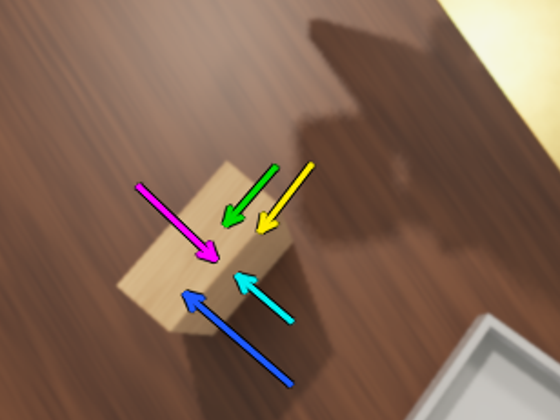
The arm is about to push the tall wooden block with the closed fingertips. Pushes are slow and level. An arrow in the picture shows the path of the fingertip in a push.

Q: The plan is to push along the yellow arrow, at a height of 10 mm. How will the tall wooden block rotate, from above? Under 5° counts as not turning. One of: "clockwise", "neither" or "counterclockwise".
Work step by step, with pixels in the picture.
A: The push goes from (311, 165) to (260, 230).
In the picture, it goes mostly down.
The center of mass is at (218, 260). Projected to the push's height, it's at (230, 269).
The push's line passes through the center of mass.
Pushing down, through the center of mass, slides it with almost no turn.
Answer: neither
